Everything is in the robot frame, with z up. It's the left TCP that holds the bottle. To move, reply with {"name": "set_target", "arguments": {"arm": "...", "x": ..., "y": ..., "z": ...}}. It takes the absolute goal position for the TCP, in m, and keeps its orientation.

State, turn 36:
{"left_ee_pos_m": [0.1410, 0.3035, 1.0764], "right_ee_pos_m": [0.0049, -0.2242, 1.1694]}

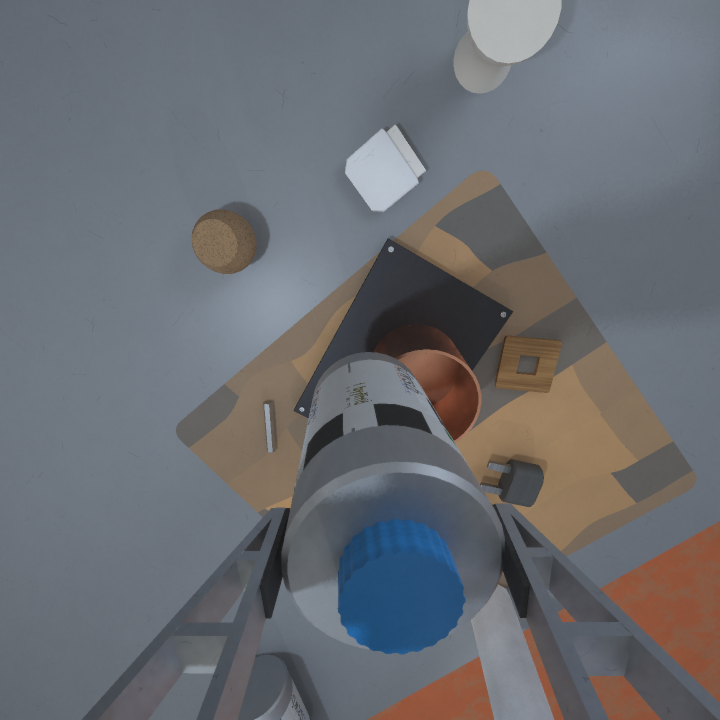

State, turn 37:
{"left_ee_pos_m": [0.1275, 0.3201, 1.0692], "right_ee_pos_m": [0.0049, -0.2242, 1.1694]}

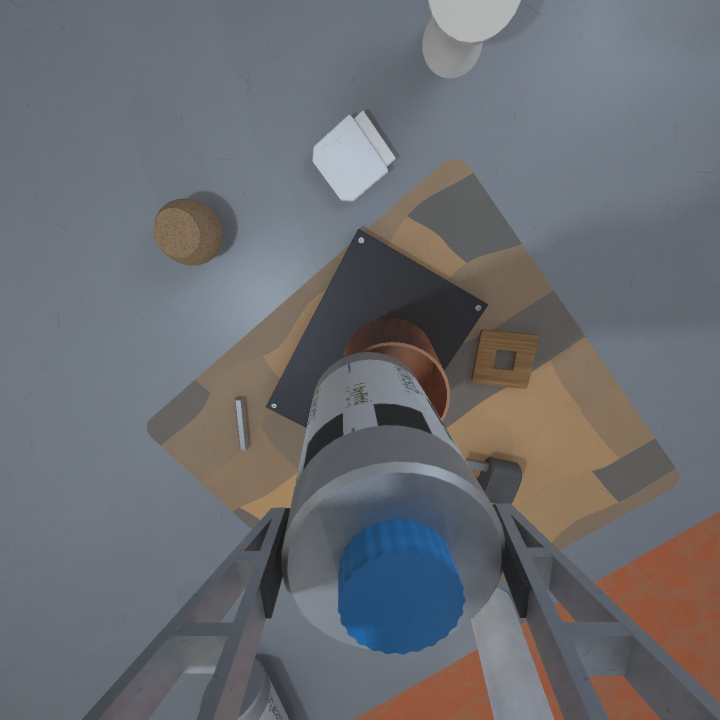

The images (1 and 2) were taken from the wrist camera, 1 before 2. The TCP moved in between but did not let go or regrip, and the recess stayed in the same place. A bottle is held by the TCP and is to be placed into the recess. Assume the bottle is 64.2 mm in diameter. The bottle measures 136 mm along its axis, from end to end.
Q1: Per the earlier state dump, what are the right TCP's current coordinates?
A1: [0.0049, -0.2242, 1.1694]
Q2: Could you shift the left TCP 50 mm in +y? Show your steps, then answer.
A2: Now at [0.1275, 0.3201, 1.0692]
Move by [0.0000, 0.0500, 0.0000]
x: 0.1275 + 0.0000 = 0.1275
y: 0.3201 + 0.0500 = 0.3701
z: 1.0692 + 0.0000 = 1.0692
So: {"name": "set_target", "arguments": {"arm": "left", "x": 0.1275, "y": 0.3701, "z": 1.0692}}
